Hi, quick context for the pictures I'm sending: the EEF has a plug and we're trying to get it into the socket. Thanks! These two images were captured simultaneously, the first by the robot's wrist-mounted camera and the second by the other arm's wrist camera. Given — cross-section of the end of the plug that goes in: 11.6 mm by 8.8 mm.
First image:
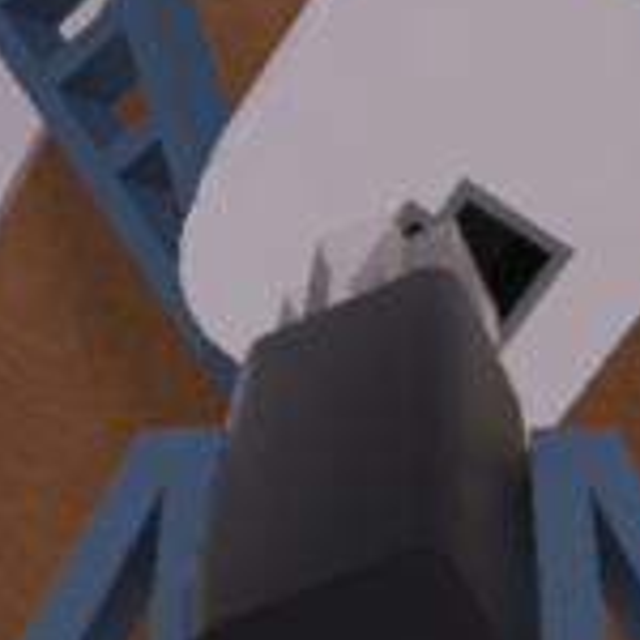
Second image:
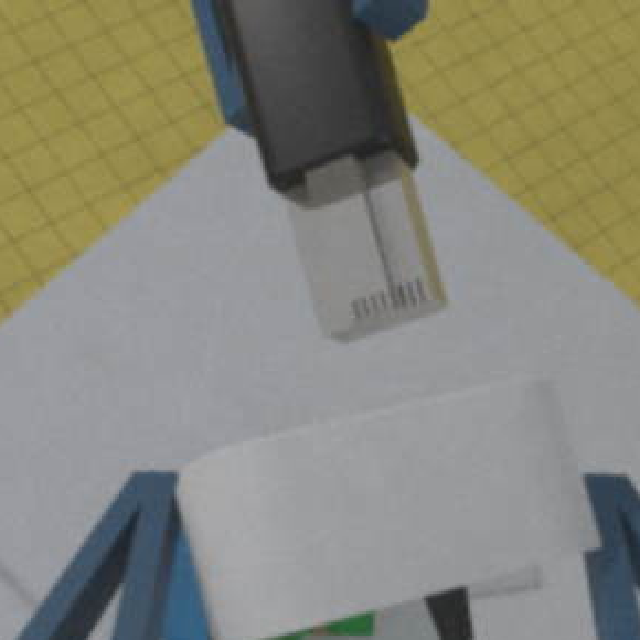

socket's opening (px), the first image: (459, 297)
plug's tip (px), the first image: (390, 300)
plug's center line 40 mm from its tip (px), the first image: (368, 582)
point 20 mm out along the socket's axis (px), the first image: (461, 407)
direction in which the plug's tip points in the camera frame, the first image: [0.02, -0.43, 0.90]
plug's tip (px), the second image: (386, 323)
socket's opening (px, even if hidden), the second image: (402, 433)
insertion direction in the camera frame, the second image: [0.26, 0.96, -0.05]
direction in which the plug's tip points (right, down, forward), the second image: [0.26, 0.96, -0.05]
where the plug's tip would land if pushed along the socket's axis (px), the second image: (413, 423)
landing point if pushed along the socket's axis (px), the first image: (394, 250)
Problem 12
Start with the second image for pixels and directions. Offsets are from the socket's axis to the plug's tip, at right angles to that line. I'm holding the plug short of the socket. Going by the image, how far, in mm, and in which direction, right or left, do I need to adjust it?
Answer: 1 mm, left
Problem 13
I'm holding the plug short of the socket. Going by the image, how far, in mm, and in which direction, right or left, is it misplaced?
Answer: 1 mm, right
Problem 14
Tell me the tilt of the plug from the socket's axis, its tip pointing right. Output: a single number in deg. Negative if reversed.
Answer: 0
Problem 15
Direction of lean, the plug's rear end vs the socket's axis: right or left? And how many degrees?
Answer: 0 deg
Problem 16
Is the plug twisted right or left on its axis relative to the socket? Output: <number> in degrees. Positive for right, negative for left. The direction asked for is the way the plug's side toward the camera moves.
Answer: -32
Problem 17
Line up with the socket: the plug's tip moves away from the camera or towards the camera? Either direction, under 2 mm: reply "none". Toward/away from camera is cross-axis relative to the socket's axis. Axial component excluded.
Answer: away
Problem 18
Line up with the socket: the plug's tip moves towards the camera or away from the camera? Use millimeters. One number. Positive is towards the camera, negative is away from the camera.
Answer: -5
